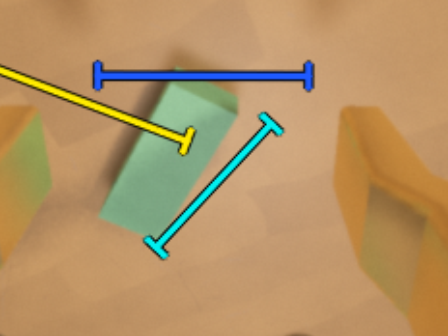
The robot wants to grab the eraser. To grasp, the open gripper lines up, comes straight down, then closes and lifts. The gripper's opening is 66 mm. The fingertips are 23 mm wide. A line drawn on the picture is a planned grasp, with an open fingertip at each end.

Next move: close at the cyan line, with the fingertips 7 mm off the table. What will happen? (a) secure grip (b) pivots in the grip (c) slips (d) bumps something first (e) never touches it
c
